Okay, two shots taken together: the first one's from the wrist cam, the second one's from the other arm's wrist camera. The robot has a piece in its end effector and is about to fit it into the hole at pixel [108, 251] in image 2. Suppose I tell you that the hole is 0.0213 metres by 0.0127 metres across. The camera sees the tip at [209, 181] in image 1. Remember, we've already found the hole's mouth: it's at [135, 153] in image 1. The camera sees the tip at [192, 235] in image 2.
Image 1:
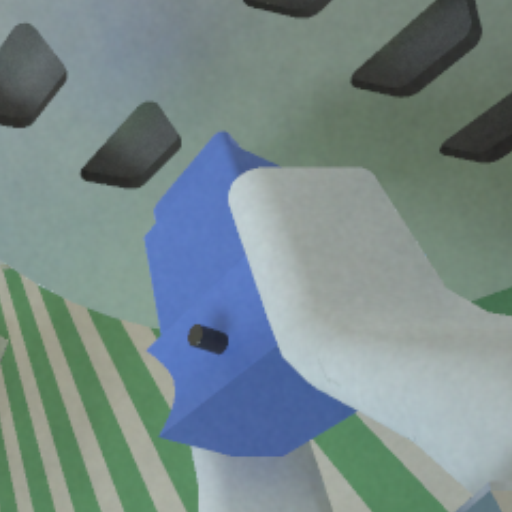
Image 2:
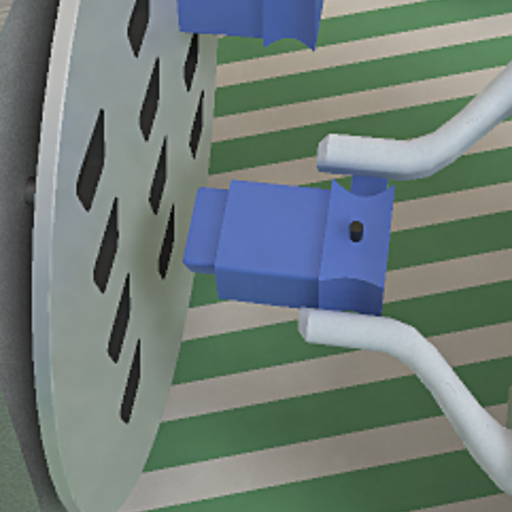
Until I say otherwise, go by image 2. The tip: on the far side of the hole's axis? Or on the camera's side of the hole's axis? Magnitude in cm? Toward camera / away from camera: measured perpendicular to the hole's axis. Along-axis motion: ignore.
Far side, 1.0 cm
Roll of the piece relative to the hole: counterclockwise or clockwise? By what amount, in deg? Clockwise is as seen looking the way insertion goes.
Counterclockwise, 7°
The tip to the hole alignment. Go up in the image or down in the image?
Down
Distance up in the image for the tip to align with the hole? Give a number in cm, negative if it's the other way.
-0.5
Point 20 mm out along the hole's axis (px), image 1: [149, 226]
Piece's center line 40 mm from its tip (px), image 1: [279, 402]
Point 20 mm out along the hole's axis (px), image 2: [203, 262]
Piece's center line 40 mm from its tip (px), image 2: [384, 257]
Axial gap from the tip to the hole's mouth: 1.5 cm
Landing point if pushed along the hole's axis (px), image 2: [121, 227]
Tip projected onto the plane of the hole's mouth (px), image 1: [192, 127]
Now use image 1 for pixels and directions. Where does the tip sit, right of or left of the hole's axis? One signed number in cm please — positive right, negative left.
1.1
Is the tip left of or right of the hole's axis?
Right
